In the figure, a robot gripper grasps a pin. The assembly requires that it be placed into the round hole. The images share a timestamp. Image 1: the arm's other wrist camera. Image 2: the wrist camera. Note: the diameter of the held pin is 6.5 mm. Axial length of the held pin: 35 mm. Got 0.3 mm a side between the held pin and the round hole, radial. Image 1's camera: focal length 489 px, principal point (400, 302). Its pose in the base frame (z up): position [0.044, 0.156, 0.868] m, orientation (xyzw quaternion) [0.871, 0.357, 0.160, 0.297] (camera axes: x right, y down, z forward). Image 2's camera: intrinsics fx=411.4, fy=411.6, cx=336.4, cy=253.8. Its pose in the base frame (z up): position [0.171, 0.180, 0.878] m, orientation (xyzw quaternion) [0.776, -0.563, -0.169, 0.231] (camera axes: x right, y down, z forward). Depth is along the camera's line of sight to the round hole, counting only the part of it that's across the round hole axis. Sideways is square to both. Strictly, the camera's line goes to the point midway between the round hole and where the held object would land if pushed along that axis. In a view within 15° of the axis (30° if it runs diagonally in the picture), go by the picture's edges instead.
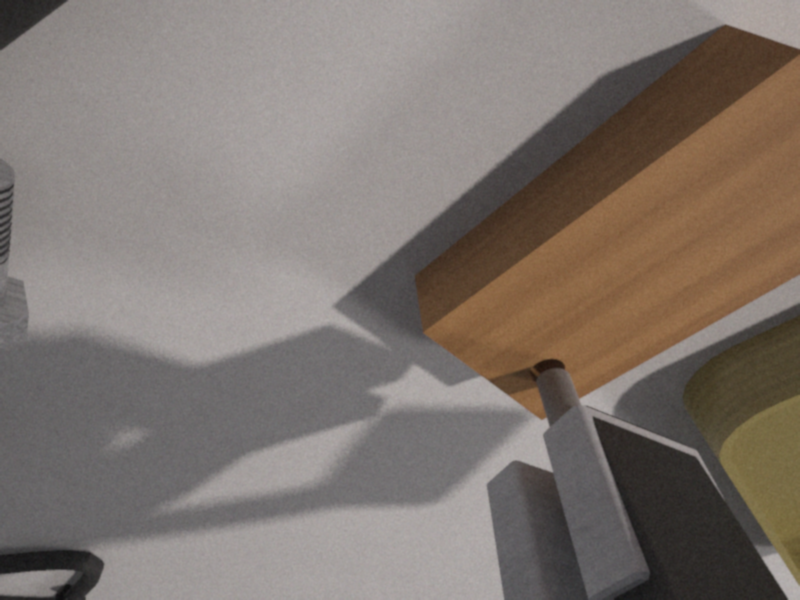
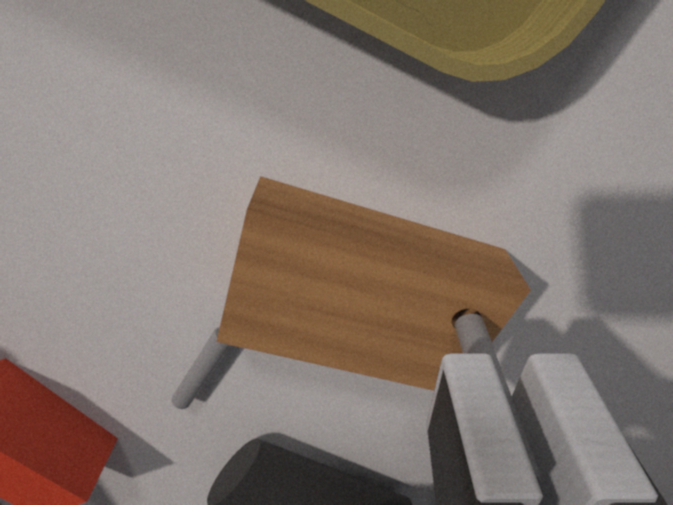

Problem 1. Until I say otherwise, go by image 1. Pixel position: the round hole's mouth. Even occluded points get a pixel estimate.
(547, 371)

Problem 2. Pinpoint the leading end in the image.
(552, 378)

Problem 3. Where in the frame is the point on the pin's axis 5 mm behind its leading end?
(559, 398)

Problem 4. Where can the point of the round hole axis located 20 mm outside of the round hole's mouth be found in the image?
(583, 462)

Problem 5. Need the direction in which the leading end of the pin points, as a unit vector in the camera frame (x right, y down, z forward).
[0.00, -0.60, 0.80]

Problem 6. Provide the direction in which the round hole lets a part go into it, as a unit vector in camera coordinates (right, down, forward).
[-0.07, -0.63, 0.77]

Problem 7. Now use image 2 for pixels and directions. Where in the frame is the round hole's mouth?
(466, 319)

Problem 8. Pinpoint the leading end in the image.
(468, 322)

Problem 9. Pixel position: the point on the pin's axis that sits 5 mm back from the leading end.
(474, 338)

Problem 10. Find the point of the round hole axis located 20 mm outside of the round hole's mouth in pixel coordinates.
(493, 389)

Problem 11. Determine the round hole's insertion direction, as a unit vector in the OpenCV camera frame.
[0.00, -0.55, 0.84]

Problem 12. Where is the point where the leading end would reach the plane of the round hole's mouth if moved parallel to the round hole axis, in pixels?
(466, 317)

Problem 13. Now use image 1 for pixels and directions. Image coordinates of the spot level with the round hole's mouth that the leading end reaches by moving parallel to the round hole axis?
(550, 372)

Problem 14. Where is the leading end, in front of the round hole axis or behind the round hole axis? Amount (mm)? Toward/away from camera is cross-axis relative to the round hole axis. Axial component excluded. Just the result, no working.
1 mm behind

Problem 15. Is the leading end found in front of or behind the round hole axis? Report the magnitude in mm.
1 mm behind

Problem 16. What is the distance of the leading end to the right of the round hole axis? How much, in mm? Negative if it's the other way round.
0

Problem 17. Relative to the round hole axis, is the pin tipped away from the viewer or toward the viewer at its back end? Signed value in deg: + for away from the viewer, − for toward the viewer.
-3.7

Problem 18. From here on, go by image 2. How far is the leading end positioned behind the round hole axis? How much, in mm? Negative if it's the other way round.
-1
